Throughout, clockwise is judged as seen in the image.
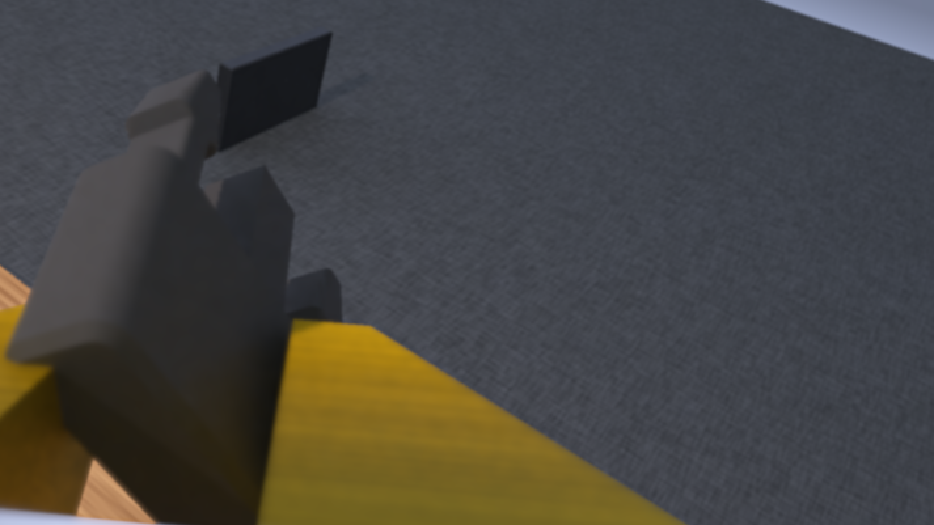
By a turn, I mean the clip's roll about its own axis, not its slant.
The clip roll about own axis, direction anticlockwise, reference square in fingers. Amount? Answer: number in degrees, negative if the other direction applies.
29
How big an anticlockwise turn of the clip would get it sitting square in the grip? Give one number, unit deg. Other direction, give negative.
-29
